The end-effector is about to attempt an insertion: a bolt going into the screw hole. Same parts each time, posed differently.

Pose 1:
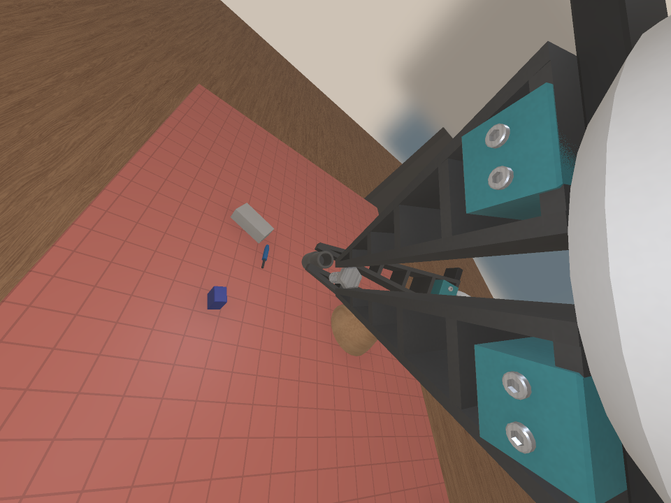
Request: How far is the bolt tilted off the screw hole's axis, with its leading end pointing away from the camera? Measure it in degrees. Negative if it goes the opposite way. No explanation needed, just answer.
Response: 1

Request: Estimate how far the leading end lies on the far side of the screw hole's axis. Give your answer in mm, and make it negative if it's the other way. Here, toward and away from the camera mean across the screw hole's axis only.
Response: 3

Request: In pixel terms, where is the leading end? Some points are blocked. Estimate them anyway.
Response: (334, 277)

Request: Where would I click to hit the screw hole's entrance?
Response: (325, 259)

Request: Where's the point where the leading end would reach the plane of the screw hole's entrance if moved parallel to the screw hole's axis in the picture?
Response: (330, 277)

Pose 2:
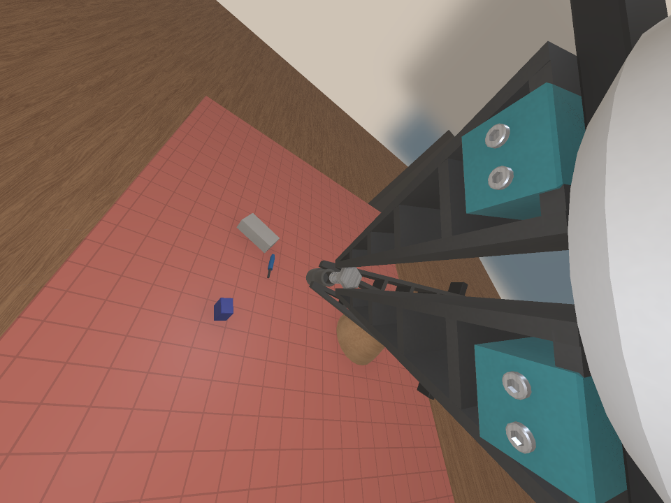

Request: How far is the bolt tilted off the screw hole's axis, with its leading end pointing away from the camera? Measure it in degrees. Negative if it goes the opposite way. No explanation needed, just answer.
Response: 0

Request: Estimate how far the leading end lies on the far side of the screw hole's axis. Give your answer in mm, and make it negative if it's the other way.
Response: 1

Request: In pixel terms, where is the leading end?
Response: (334, 277)

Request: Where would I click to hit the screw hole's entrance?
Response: (329, 277)

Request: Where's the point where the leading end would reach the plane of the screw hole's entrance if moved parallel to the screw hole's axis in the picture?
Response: (330, 277)

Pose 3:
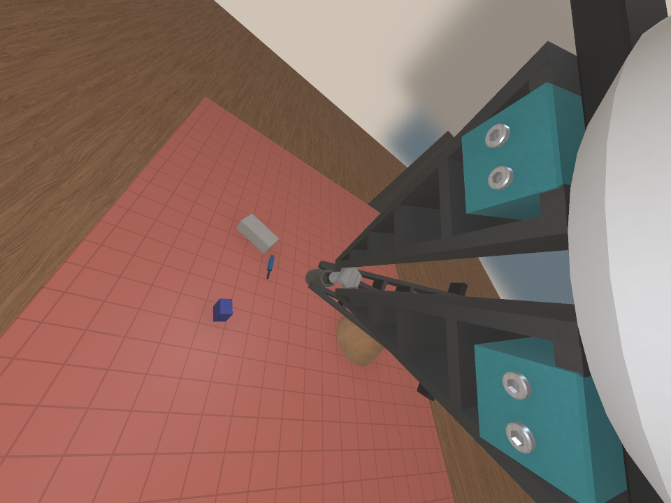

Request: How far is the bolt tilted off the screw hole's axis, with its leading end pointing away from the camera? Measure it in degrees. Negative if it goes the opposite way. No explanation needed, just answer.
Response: 0

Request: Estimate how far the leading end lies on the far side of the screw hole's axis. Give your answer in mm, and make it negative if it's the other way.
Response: 1

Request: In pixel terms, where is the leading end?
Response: (334, 277)

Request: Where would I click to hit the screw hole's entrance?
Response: (328, 278)

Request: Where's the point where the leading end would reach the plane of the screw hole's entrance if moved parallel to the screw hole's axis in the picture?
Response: (330, 277)

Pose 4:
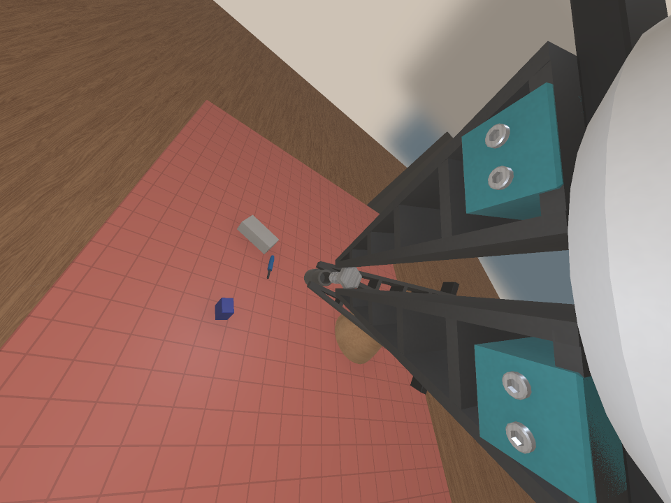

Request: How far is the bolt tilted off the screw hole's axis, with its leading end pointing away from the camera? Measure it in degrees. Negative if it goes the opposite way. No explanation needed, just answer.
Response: 0

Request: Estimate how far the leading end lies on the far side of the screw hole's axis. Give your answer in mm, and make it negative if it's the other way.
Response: 0

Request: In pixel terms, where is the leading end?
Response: (334, 277)

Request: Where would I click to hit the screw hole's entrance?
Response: (325, 277)

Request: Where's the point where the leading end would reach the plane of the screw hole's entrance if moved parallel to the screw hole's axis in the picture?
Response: (325, 277)

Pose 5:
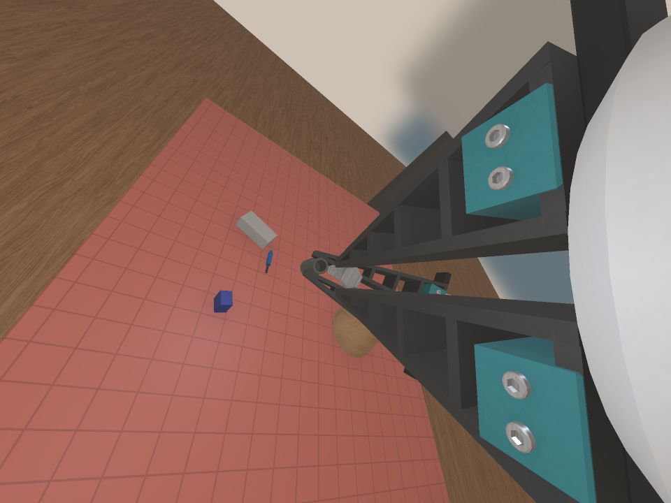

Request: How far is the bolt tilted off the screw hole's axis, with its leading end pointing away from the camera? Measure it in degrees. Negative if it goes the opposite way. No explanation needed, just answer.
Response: -2

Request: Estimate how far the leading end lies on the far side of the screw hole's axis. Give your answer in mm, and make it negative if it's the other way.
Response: 1

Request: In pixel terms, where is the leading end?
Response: (332, 270)

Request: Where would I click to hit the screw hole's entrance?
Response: (320, 265)

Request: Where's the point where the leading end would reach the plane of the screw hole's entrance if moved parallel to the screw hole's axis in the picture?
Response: (322, 271)

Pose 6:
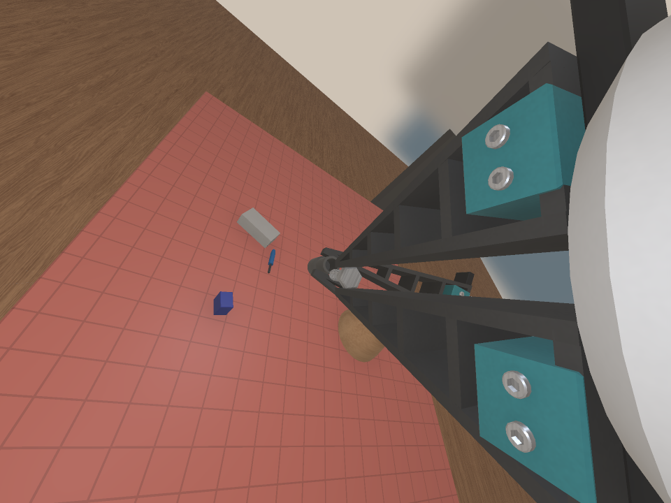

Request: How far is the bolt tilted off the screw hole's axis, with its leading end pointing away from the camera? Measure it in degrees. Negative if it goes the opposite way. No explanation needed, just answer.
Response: 1

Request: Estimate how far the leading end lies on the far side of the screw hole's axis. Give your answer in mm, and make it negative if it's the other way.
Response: 1

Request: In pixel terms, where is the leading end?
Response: (334, 274)

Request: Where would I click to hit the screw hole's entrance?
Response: (331, 264)

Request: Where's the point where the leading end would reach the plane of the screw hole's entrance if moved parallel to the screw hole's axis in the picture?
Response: (334, 274)

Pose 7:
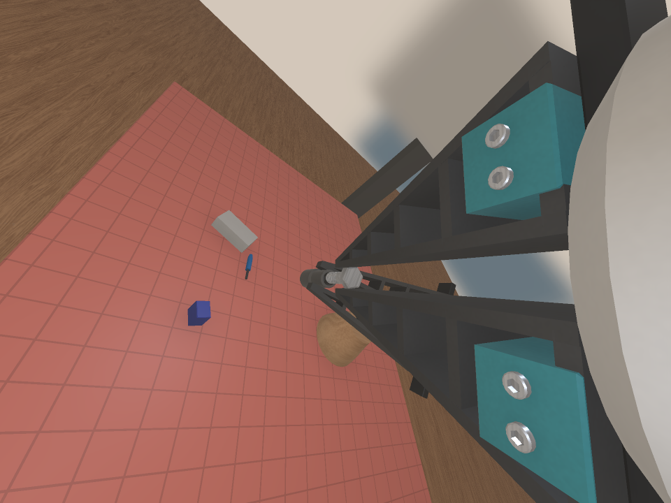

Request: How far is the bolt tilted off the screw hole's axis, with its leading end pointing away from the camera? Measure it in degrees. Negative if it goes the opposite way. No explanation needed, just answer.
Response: 0

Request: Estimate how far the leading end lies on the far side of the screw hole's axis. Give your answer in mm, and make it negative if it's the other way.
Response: 0

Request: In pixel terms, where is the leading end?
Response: (330, 277)

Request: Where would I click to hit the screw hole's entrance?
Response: (329, 278)

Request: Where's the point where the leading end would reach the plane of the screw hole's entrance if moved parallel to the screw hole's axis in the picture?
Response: (329, 277)

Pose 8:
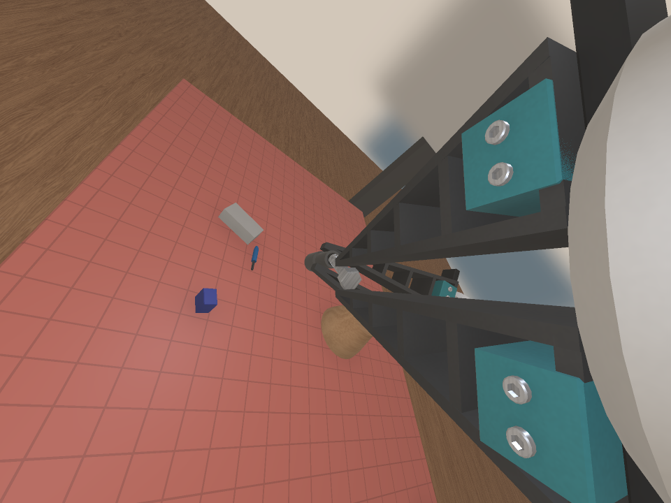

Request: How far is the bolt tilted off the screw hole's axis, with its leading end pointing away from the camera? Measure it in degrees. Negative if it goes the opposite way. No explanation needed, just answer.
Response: 8

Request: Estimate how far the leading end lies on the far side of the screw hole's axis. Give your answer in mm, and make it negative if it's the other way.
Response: -2

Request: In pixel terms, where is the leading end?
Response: (333, 258)

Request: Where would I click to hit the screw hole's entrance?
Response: (333, 259)

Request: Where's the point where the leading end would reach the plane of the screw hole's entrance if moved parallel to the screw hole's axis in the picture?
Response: (330, 259)
